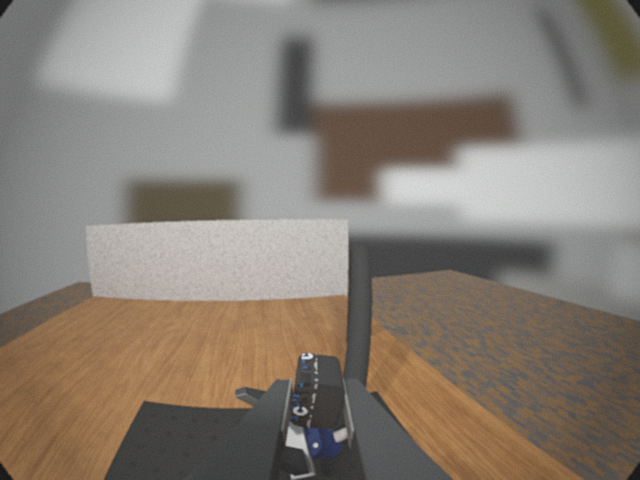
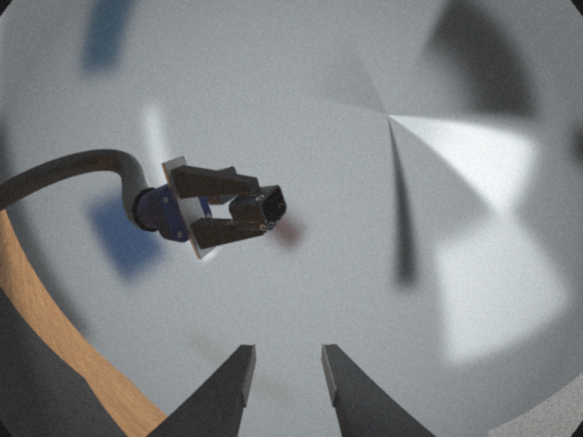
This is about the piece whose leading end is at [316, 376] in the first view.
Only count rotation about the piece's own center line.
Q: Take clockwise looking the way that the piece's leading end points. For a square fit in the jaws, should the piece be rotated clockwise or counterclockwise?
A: counterclockwise

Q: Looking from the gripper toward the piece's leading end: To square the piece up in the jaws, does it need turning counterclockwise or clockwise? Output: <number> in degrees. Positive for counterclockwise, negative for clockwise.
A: 8

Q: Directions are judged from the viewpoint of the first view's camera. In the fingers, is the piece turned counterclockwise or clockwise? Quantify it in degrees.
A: clockwise, 8°
